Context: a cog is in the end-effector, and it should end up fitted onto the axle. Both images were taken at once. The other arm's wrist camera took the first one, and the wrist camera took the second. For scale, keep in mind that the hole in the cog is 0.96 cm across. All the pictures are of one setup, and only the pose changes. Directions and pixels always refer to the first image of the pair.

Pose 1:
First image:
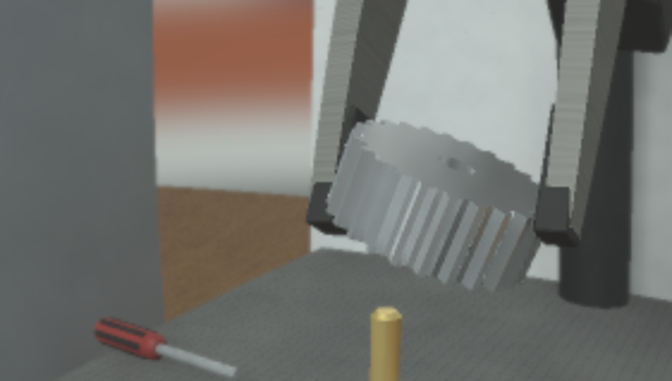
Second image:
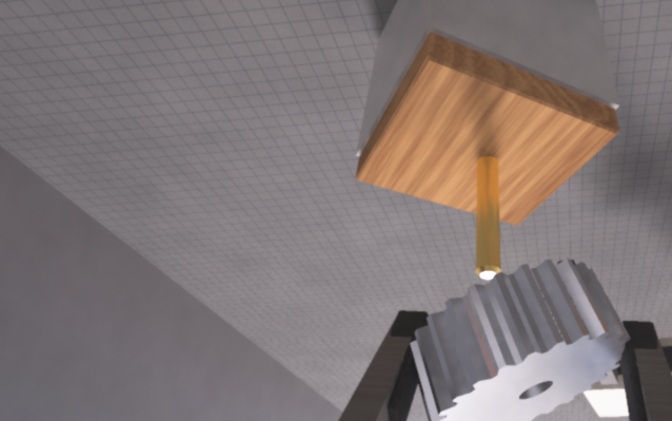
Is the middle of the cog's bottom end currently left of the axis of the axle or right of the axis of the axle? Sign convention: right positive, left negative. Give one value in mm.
+10.0
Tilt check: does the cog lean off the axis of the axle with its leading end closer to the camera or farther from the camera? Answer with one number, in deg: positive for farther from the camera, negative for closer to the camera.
+9

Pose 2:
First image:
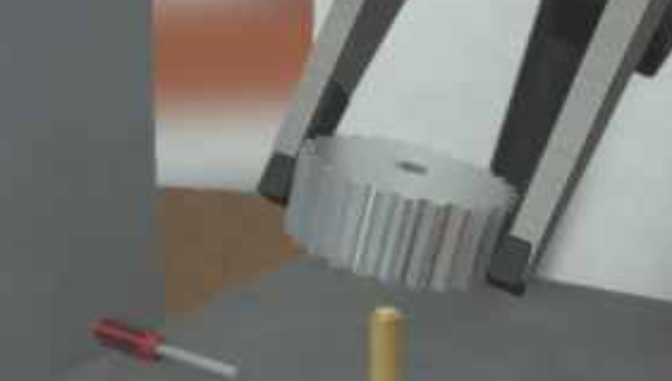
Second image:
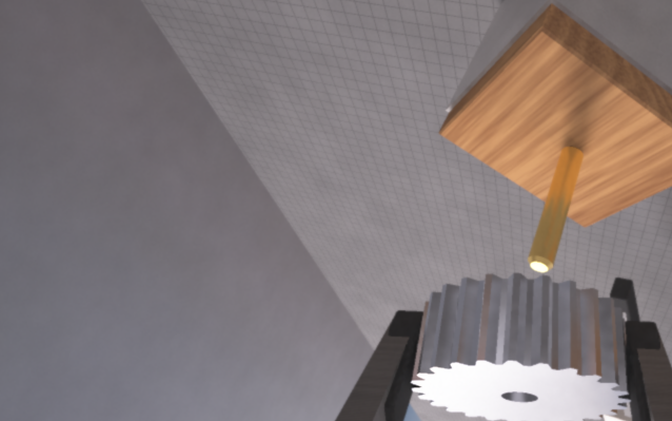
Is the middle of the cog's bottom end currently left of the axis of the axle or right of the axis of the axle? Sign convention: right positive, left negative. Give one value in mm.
+0.9
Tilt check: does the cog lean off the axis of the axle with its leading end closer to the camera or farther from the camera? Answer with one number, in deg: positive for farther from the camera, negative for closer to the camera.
+6
